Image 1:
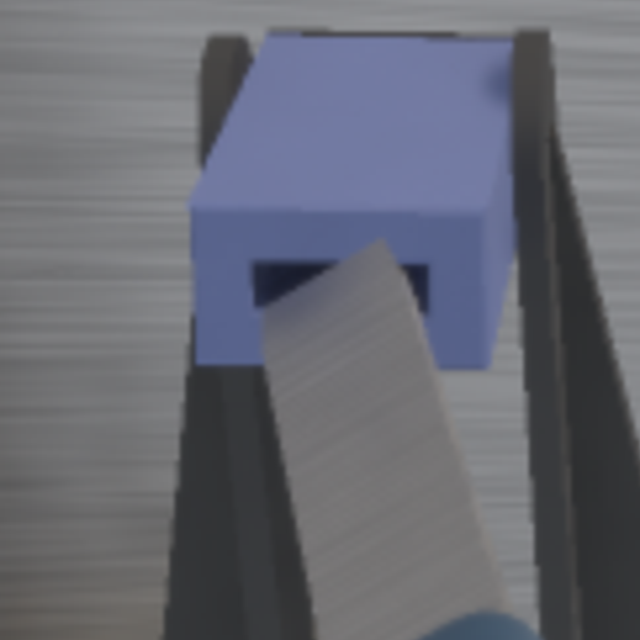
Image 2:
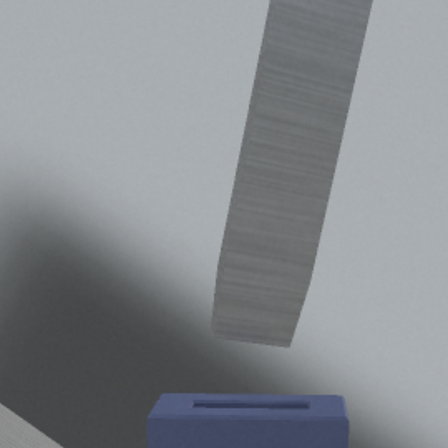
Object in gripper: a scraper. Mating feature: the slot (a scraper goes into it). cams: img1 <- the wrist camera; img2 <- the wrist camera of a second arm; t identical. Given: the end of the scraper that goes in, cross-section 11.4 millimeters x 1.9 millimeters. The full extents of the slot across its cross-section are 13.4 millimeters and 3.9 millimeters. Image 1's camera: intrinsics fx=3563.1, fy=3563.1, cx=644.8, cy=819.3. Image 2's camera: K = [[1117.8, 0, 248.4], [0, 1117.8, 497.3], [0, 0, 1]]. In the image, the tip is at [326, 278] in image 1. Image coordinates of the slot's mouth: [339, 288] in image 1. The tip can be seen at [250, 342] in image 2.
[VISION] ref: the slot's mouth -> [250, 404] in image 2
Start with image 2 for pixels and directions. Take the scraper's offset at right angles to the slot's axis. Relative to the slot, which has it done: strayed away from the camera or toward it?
away
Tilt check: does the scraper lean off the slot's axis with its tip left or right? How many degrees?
Left, 12°
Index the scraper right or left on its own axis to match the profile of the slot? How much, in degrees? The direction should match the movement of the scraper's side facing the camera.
Left, 29°
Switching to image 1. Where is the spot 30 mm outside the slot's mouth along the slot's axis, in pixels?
[290, 439]
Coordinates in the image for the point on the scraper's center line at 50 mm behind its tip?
[395, 547]
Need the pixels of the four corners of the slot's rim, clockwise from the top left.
[250, 261], [427, 266], [428, 315], [252, 311]
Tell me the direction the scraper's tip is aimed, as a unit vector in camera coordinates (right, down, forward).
[-0.16, -0.46, 0.87]
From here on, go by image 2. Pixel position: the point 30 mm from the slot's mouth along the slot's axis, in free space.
[251, 133]
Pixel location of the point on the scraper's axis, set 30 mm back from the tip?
[306, 76]
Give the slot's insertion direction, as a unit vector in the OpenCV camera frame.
[0.00, 0.96, 0.28]
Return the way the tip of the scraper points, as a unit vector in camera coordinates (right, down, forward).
[-0.20, 0.94, 0.28]
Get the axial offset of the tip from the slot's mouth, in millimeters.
7 mm
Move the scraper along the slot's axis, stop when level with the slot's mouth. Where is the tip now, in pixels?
[250, 398]
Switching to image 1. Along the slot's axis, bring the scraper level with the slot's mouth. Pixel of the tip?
[336, 247]
